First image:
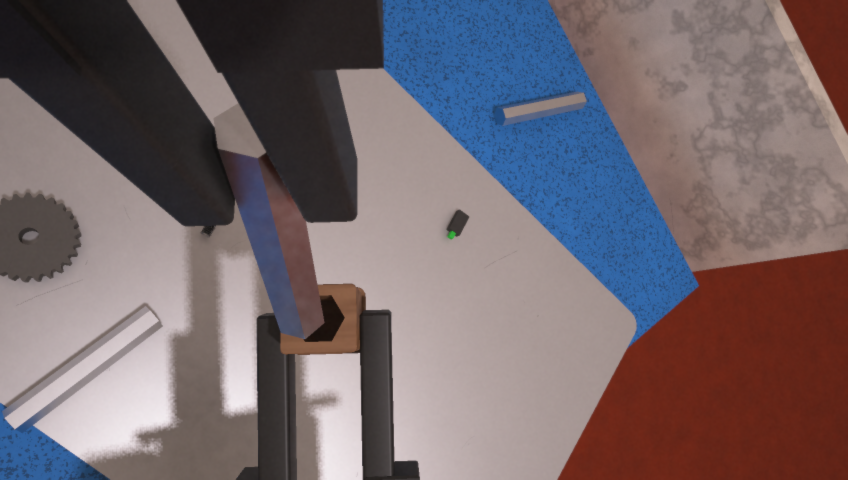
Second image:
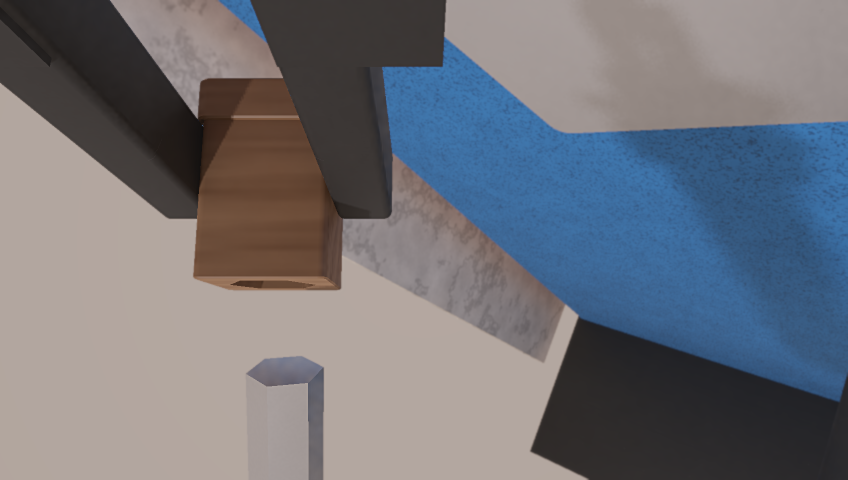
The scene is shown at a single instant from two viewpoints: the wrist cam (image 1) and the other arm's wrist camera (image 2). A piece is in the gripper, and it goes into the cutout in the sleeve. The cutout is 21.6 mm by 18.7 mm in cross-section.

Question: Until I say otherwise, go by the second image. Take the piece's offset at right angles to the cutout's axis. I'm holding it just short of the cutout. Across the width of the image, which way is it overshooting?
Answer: To the right.

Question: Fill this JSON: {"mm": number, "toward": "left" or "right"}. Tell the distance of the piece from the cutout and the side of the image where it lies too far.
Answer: {"mm": 4, "toward": "right"}

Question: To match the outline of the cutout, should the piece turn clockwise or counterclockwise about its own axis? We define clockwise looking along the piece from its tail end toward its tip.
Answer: Counterclockwise

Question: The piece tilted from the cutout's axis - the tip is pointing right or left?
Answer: Left

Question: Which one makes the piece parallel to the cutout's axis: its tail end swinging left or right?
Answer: Left

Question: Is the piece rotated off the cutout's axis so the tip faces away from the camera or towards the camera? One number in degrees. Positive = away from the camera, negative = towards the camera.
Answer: -22.7

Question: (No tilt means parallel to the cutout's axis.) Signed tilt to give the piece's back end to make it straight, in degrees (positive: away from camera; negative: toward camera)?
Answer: -22.7°

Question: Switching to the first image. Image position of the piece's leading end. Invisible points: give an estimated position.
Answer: (300, 316)

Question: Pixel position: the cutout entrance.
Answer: (318, 318)

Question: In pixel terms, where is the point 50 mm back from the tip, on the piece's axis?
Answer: (282, 247)

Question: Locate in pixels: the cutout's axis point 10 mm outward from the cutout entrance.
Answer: (315, 317)

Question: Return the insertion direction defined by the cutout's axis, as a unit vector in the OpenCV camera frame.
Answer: [-0.04, 0.16, 0.99]

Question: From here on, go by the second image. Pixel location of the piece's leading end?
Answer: (285, 370)

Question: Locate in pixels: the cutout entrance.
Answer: (273, 284)

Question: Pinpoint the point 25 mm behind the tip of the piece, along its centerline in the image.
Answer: (286, 462)

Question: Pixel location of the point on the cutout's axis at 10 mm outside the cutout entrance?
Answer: (271, 325)

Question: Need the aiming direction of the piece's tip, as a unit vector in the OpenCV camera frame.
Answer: [0.04, -0.98, -0.21]

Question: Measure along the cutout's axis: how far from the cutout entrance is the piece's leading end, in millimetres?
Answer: 21 mm

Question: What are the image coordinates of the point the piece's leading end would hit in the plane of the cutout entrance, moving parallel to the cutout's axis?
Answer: (288, 284)

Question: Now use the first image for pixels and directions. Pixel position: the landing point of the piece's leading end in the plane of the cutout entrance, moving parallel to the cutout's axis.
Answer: (308, 318)
